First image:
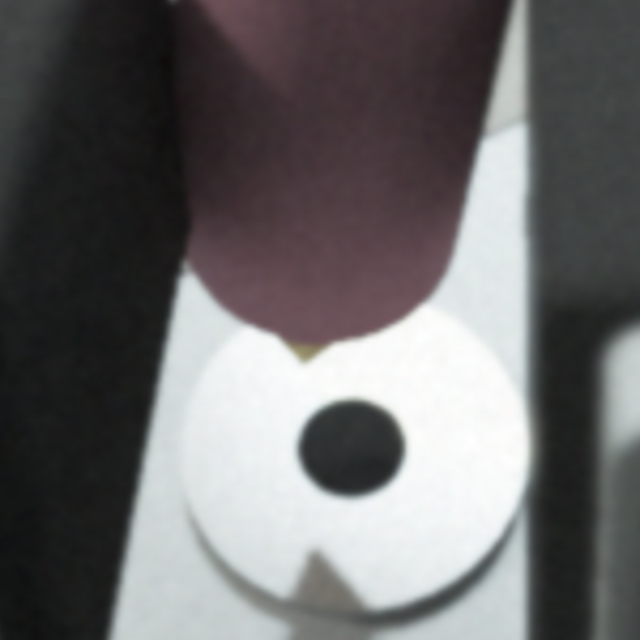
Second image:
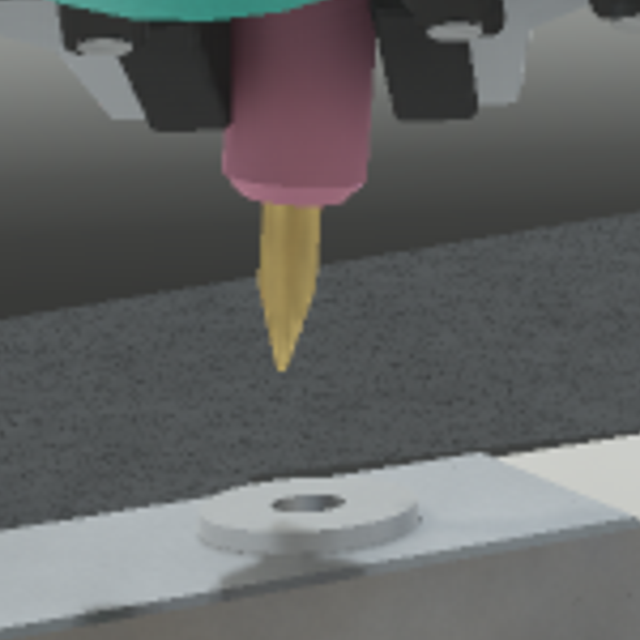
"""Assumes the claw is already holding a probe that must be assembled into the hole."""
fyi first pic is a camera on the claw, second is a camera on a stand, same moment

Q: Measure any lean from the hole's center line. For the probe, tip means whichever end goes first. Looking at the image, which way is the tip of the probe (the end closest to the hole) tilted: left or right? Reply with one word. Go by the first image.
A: left
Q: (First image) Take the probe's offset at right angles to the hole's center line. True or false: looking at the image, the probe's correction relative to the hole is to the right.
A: True
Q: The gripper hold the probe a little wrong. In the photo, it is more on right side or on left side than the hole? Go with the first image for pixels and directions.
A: Left side
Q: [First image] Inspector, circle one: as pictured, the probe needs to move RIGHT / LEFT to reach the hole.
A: Right
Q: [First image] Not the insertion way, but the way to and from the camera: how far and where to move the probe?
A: 0.8 mm closer to the camera
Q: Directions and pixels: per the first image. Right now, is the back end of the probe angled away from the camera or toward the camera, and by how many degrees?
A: Toward the camera, 2 degrees
